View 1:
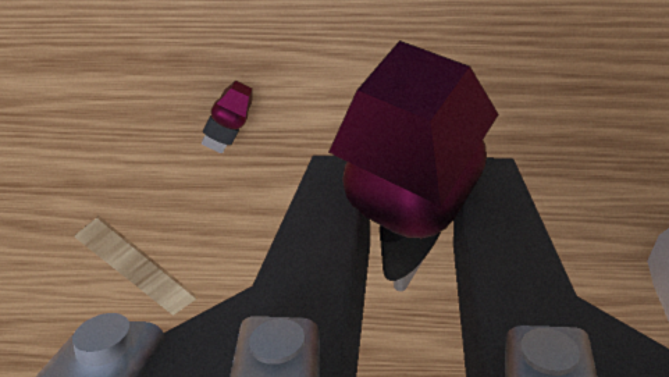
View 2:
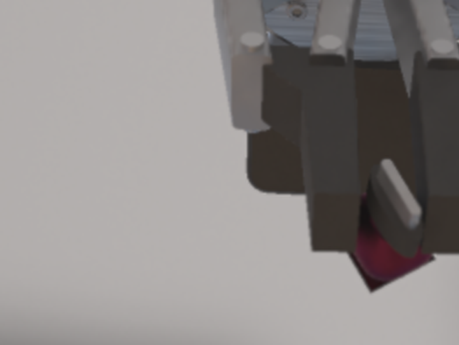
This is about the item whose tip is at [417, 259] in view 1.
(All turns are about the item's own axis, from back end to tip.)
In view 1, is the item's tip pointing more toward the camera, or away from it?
away
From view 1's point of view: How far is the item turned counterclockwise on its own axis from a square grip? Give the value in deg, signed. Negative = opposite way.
-29
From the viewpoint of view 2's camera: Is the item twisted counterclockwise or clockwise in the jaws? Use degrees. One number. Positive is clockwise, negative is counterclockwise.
-29
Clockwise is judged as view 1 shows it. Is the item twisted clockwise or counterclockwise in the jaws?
clockwise
